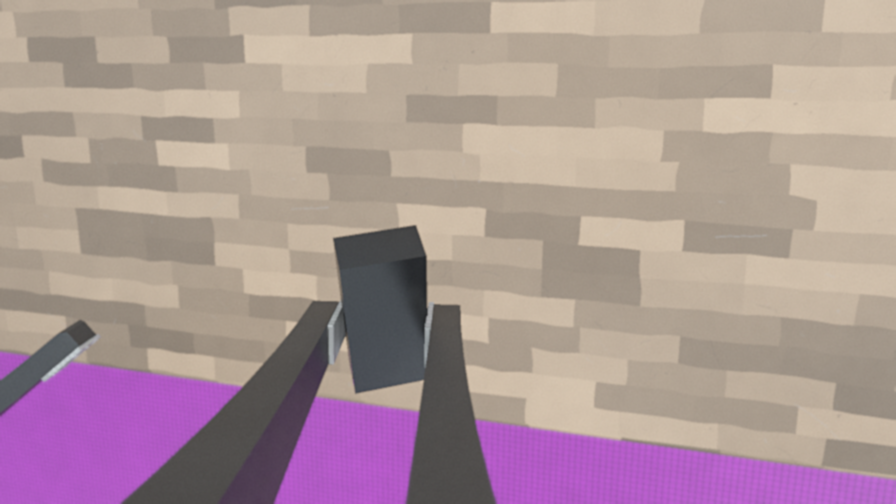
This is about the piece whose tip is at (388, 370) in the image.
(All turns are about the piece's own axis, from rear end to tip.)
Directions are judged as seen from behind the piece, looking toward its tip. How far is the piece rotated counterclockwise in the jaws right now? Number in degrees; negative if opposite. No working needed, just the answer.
16
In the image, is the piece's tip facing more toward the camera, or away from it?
Away
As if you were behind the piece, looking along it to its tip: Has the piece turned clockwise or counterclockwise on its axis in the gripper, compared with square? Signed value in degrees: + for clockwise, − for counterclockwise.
-16
